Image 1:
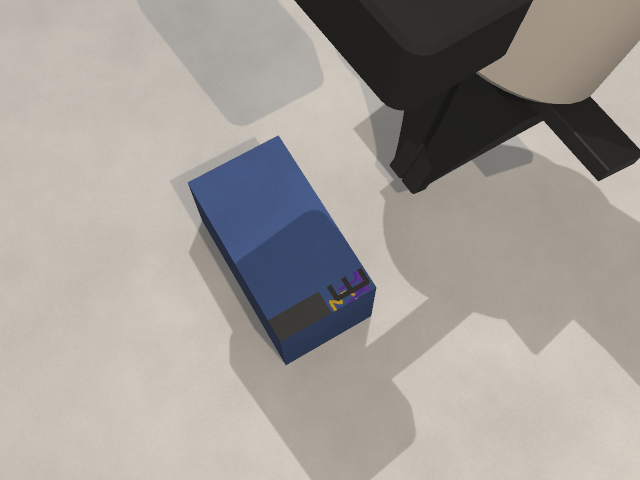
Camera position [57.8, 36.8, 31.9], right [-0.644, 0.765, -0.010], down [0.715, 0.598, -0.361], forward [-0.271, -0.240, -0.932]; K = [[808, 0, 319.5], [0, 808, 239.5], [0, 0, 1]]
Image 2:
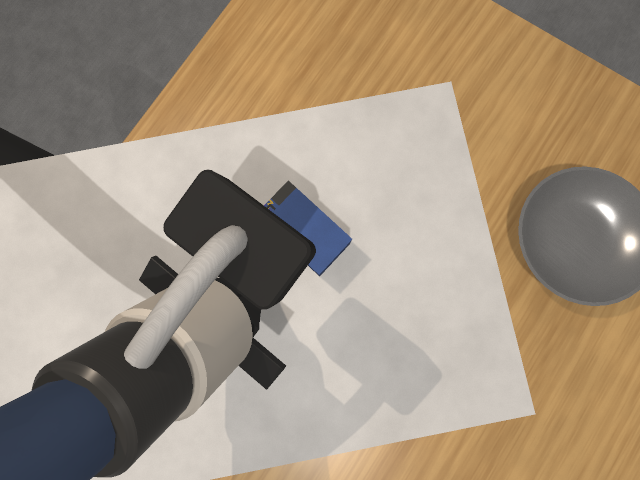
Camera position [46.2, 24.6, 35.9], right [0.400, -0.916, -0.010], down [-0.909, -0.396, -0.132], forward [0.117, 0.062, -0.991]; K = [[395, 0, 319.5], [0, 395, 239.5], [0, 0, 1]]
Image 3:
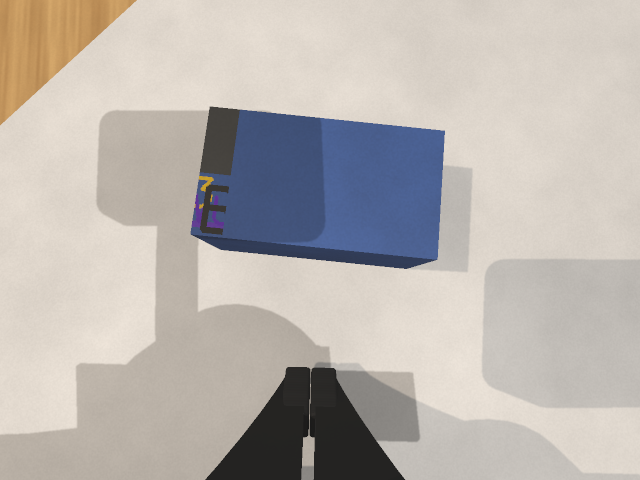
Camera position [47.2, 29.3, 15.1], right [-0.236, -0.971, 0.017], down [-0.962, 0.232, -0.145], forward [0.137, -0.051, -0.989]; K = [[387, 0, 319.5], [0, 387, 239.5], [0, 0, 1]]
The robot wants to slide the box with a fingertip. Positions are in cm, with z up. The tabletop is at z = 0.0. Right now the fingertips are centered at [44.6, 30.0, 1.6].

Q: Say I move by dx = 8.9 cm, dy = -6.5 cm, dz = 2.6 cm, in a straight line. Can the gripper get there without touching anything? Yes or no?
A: No

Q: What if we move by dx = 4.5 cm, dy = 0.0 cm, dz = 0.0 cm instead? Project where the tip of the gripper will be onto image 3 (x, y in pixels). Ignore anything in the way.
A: [281, 249]
